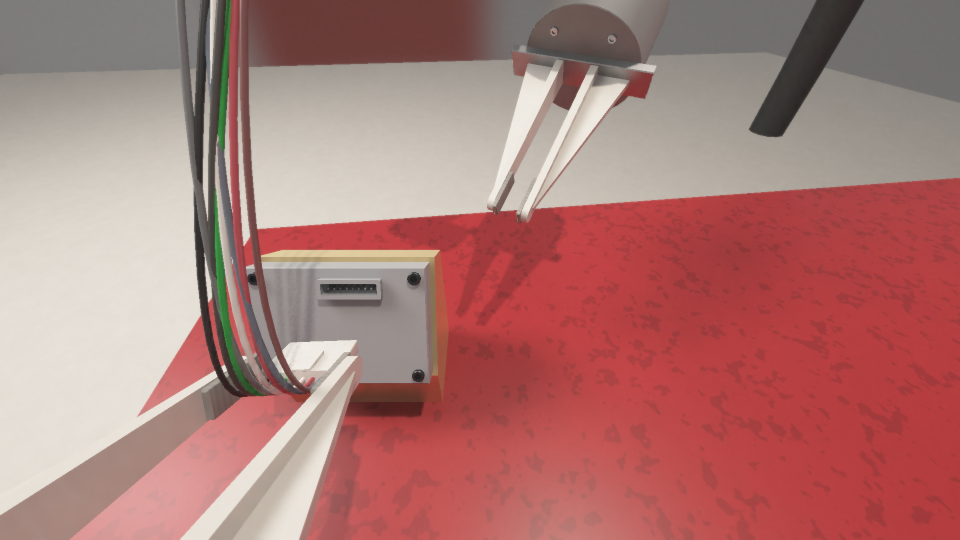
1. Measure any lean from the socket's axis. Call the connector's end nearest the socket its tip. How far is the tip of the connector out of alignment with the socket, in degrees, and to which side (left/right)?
5 degrees, left
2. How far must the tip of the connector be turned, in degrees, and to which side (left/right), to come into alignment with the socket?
5 degrees, right
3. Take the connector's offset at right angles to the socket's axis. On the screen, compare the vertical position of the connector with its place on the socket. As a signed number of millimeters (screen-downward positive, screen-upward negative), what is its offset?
+17 mm
